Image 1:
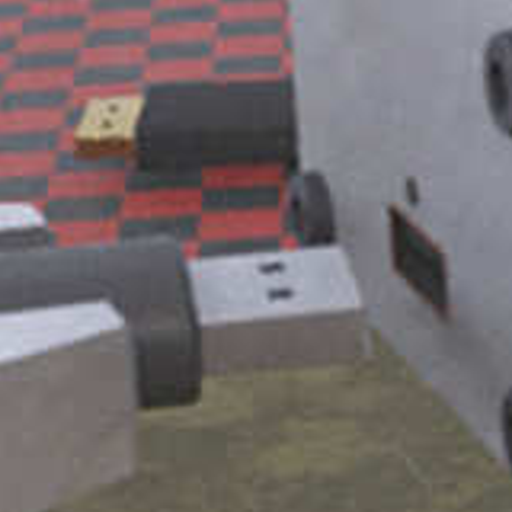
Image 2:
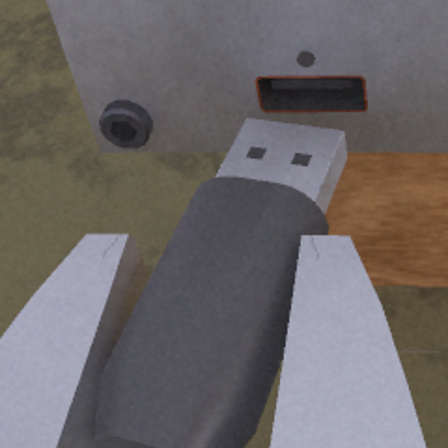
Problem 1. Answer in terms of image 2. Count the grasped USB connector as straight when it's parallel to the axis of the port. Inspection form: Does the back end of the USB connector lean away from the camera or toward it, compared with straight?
The back end leans 2.8° away from the camera.
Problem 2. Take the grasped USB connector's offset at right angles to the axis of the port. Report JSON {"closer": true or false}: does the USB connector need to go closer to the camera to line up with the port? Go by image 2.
{"closer": true}
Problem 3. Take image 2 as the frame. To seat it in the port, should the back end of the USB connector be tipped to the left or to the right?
right
